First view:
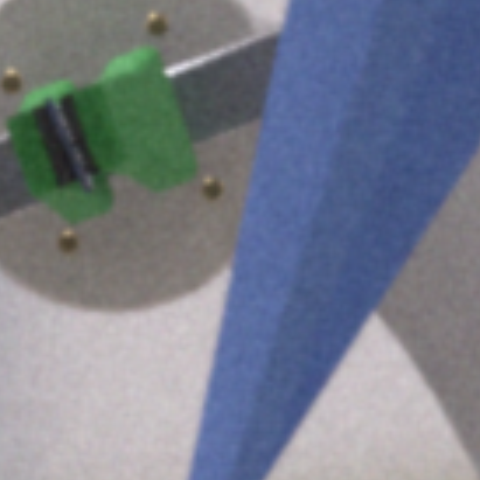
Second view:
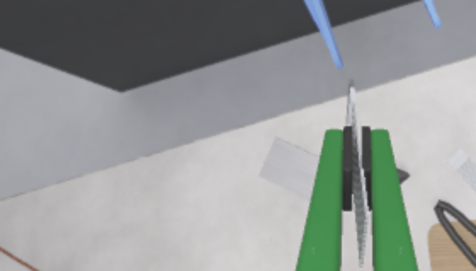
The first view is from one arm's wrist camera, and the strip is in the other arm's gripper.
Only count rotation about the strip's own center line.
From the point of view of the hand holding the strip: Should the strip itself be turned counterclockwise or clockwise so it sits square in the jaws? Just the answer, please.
counterclockwise
